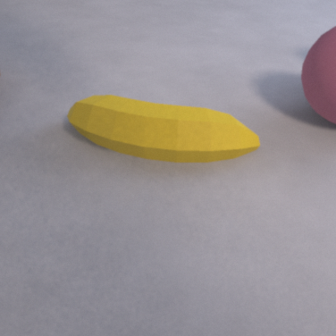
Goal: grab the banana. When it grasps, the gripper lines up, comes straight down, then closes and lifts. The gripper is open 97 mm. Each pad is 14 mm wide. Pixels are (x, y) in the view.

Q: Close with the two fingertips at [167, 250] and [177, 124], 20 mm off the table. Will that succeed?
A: No
